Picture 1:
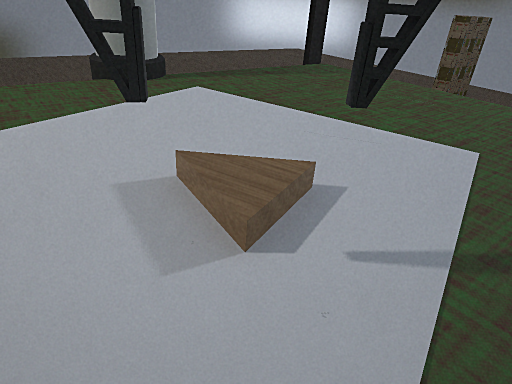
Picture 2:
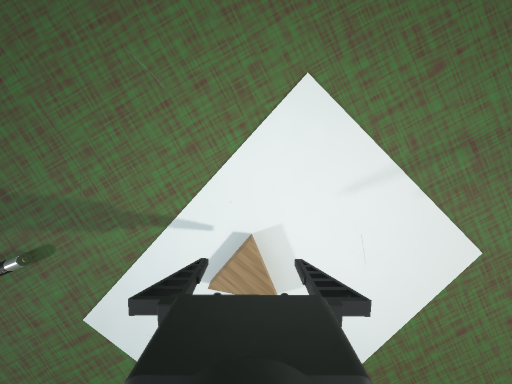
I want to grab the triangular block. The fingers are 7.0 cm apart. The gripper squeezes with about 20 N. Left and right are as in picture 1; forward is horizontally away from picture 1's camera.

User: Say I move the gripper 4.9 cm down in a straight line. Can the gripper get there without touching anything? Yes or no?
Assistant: Yes
